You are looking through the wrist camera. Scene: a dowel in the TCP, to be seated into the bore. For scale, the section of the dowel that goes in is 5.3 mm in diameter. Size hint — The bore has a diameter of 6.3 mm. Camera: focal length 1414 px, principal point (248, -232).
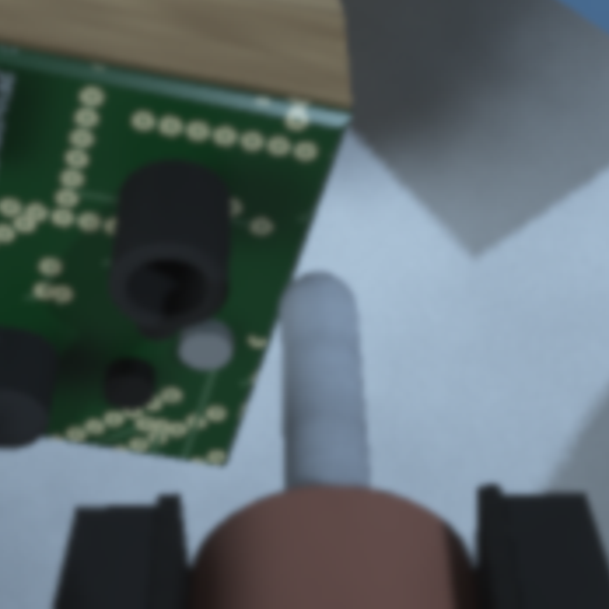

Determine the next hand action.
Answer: Move the dowel 11 mm left and 11 mm away from the camera. Then push it straight in.
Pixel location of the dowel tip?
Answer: (317, 282)
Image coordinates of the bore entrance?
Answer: (168, 291)
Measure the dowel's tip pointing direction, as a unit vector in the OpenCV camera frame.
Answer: [0.00, -0.47, 0.88]
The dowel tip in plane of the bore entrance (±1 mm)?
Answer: no
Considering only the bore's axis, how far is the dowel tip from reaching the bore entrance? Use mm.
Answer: 8 mm
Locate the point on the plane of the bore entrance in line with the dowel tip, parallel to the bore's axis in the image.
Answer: (313, 193)
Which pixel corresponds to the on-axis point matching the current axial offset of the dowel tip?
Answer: (161, 382)
